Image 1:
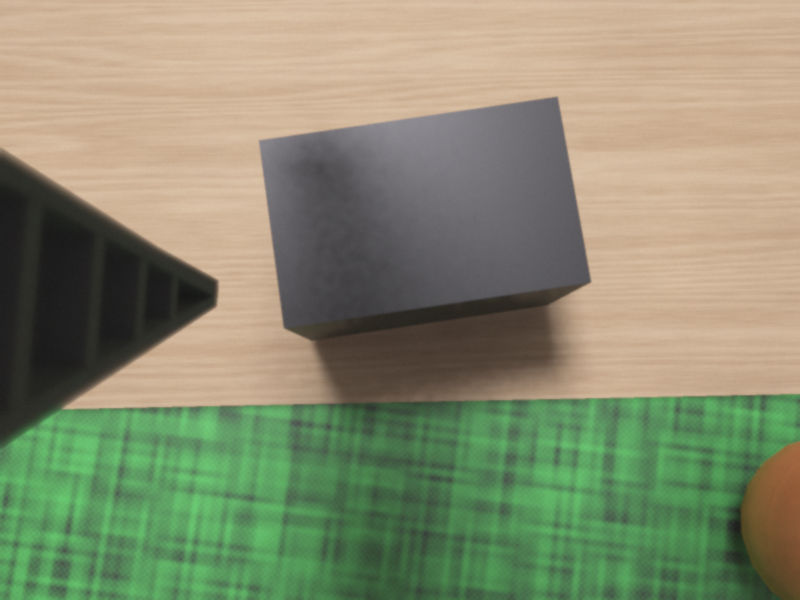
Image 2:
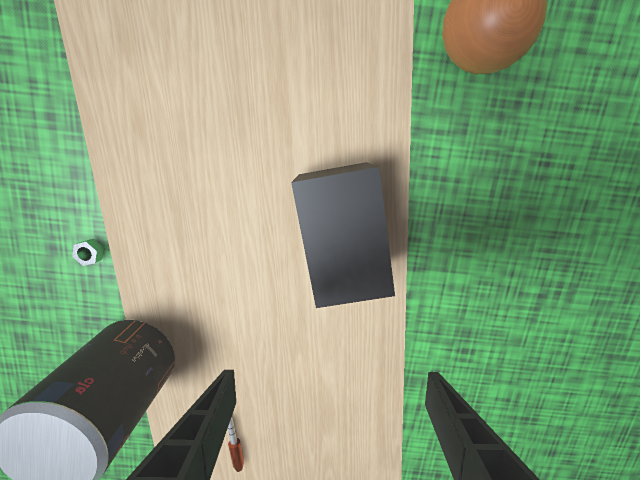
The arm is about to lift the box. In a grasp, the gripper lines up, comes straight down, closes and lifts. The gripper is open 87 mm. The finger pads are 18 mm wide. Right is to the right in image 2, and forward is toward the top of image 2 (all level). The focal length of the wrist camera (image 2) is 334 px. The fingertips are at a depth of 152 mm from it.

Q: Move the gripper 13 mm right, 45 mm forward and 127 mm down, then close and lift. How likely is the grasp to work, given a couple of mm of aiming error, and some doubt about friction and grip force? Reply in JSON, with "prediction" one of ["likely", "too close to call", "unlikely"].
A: {"prediction": "likely"}
